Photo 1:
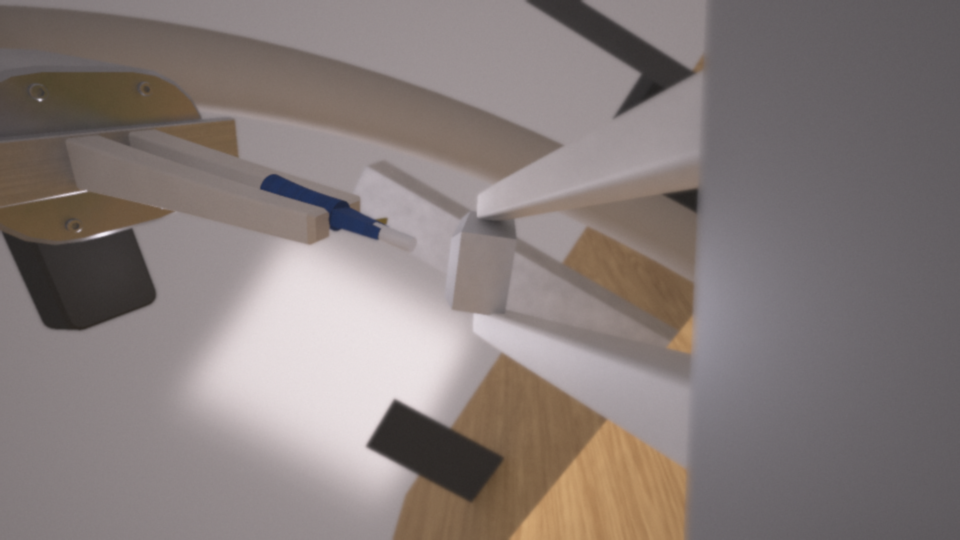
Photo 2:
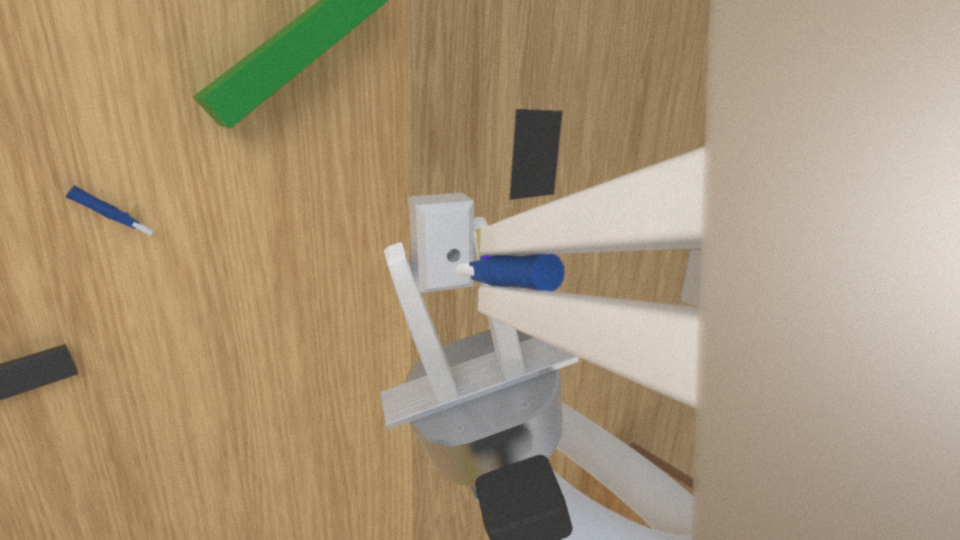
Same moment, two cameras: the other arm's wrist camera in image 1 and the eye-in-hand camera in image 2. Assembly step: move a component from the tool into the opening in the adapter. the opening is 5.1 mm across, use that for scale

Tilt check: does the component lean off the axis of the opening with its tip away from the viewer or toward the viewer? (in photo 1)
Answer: Toward

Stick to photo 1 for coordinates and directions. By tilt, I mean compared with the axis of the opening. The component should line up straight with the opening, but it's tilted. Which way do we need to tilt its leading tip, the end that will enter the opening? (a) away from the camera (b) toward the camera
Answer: a

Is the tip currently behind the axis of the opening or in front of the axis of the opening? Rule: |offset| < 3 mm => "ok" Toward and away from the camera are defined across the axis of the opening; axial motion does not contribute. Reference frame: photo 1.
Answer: ok

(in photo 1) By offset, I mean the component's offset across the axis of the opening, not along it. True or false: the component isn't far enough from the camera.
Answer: True

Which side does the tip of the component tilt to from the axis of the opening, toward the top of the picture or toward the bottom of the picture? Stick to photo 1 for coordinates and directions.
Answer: Down
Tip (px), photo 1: (412, 245)
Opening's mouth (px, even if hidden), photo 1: (453, 249)
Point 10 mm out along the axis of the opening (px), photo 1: (417, 244)
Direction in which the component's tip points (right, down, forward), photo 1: [0.89, 0.36, -0.30]
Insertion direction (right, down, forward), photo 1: [0.99, 0.14, -0.03]
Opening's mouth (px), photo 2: (453, 255)
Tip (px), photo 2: (462, 269)
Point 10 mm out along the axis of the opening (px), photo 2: (461, 265)
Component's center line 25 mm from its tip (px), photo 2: (497, 270)
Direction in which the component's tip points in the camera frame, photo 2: [-0.41, -0.02, 0.91]
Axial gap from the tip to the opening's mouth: 11 mm
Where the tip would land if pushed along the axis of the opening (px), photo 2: (453, 258)
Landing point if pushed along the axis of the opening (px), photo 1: (452, 250)
